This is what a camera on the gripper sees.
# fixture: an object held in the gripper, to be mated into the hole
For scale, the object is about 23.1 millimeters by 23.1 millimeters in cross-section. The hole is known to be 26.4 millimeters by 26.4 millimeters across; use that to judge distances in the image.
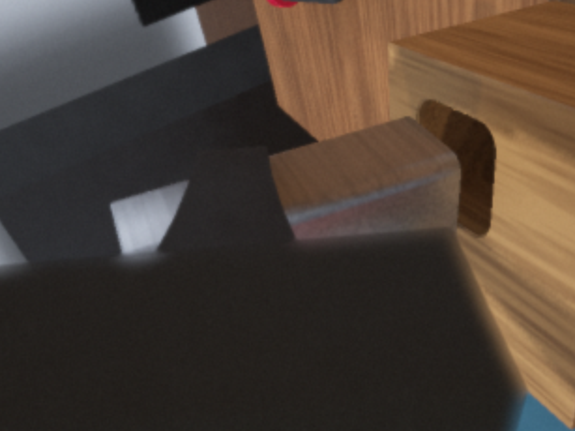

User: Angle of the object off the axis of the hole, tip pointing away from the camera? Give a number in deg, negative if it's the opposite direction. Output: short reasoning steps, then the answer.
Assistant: If it were straight, the object would be seen about 59° from end-on
It's seen about 64° from end-on
Its back end leans 64 - 59 = 5° away from the camera, so its tip points towards the camera
So: -5
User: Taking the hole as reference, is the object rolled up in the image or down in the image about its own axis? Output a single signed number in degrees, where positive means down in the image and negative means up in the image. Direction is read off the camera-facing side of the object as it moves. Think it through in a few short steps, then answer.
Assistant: Across its tip, its midline runs from (429, 220) to (432, 134)
Matched to the hole, that would run from (432, 222) to (429, 132)
So it's rolled about 6° down in the image
So: 6
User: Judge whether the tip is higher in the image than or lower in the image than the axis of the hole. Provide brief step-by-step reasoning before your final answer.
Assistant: Tip at (430, 179), hole at (451, 167)
Gap along the axis ≈ 6.8 mm
Pushed straight in, it lands at (457, 170)
Its miss has a component of 4.7 px down in the image
Scale that way ≈ 4.54 px/mm
Offset = 4.7 / 4.54 = 1.0 mm
So: lower
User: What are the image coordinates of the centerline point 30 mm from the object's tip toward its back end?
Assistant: (302, 220)
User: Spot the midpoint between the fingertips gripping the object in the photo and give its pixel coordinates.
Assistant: (241, 218)
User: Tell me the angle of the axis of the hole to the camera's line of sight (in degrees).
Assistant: 57°
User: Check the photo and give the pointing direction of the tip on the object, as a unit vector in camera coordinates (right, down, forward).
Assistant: [0.93, -0.30, 0.19]
